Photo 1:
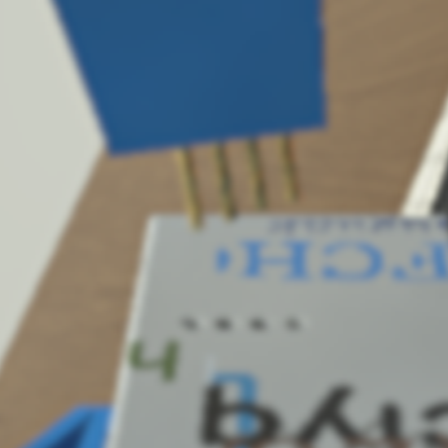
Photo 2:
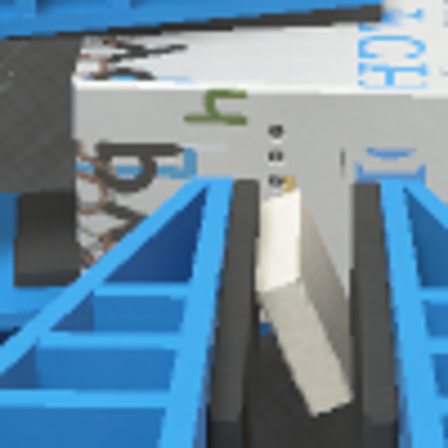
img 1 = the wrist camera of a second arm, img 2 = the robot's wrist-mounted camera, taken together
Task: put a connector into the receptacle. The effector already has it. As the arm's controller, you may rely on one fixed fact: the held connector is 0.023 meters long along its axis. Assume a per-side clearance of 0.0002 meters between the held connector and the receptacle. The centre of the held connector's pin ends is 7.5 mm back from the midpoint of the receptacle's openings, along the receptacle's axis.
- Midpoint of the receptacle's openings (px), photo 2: [276, 169]
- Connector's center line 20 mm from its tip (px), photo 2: [305, 328]

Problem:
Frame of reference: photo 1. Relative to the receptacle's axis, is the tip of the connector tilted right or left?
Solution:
Right
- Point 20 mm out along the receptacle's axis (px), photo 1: [241, 68]
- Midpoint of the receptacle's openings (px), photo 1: [244, 323]
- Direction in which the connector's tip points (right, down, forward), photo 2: [0.02, -0.23, 0.97]
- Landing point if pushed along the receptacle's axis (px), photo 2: [309, 172]

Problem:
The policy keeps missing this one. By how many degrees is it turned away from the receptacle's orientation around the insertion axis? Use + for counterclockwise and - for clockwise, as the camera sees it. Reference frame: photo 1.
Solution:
23°

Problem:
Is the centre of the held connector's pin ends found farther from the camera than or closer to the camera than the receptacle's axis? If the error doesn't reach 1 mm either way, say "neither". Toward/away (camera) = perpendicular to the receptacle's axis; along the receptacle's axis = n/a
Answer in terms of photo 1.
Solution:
Farther
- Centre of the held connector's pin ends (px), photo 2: [306, 217]
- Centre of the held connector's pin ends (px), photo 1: [246, 213]

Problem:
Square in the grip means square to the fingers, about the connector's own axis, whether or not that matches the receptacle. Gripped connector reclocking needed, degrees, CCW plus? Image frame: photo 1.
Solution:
-23°

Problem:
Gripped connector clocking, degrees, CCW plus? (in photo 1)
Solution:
+23°
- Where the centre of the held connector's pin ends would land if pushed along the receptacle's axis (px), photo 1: [247, 304]

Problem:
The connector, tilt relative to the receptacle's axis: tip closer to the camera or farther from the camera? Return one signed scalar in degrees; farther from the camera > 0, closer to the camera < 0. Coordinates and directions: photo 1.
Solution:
-2
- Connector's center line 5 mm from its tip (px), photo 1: [235, 151]
